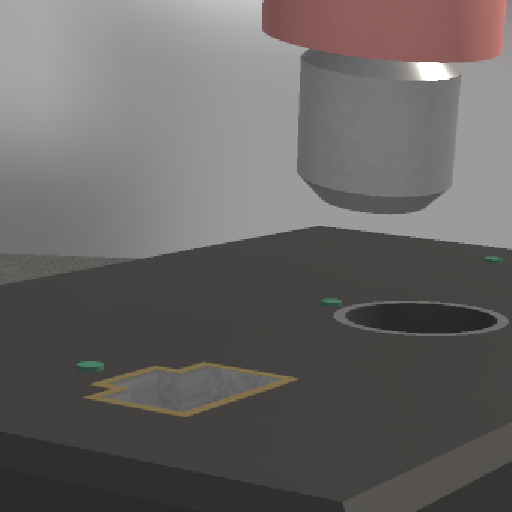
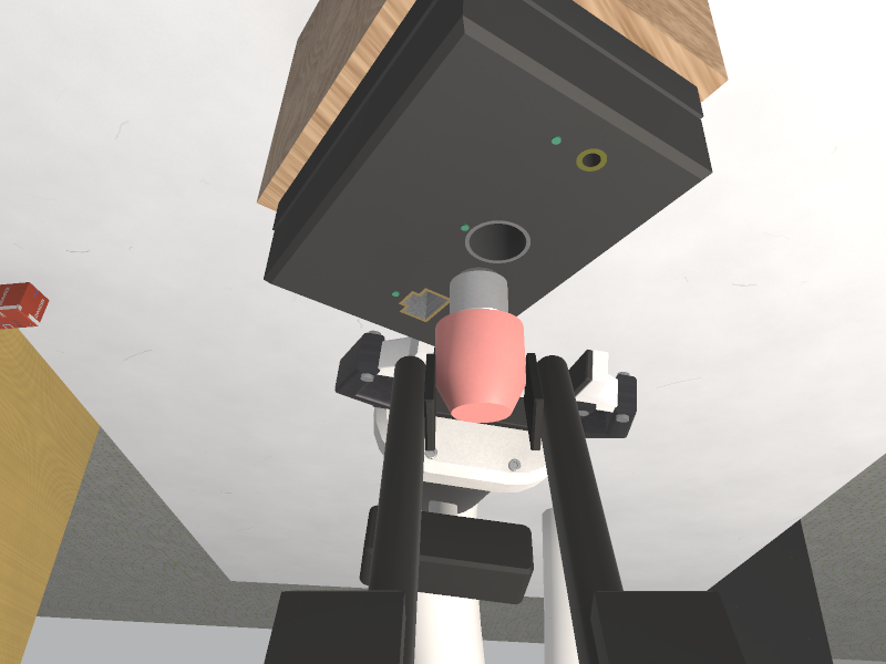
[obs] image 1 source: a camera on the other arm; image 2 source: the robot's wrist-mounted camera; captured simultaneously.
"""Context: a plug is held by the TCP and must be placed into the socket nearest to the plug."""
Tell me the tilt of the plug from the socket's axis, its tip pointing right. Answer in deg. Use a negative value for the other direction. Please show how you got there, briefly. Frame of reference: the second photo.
Tip at [478, 277]
30 mm back along its center line: [480, 392]
If it were straight, that would be at [475, 384]
The difference has a component of 5.1 px right
At about 4.45 px/mm, that's 5.1 / 4.45 = 1.1 mm
Its rear end leans asin(1.1 / 30) = 2° that way, so its tip points left
Answer: -2
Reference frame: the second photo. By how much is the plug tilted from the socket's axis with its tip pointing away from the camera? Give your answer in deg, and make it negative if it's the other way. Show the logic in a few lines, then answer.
If it were straight, the plug would be seen about 52° from end-on
It's seen about 60° from end-on
Its rear end leans 60 - 52 = 8° away from the camera, so its tip points towards the camera
Answer: -8
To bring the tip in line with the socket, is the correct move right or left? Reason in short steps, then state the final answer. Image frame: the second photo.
Tip at [478, 277], socket at [497, 242]
Gap along the axis ≈ 10.9 mm
Pushed straight in, it lands at [479, 243]
Its miss has a component of 18.6 px left
Scale that way ≈ 3.96 px/mm
Offset = 18.6 / 3.96 = 4.7 mm
Answer: Right
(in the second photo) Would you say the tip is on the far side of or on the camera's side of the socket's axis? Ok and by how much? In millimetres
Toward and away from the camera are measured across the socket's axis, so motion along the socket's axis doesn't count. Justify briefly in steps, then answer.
The second photo: tip at [478, 277], socket at [497, 242]
The first photo: tip at [373, 199], socket at [421, 318]
Let g be the gap along the axis, d the offset away from the second photo's camera, and s the offset to the right in the second photo
s ≈ -4.7 mm
In the second photo it looks 8.5 mm out along the axis: 0.76 g + 0.65 d + 0.01 s = 8.5
In the first photo it looks 10.5 mm out along the axis: 0.98 g - 0.19 d + 0.02 s = 10.5
Solving: g = 10.9 mm, d = 0.4 mm
Answer: Far side, 0.4 mm
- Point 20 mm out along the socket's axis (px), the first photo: [426, 96]
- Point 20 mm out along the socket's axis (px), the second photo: [497, 307]
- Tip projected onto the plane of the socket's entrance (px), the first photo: [372, 318]
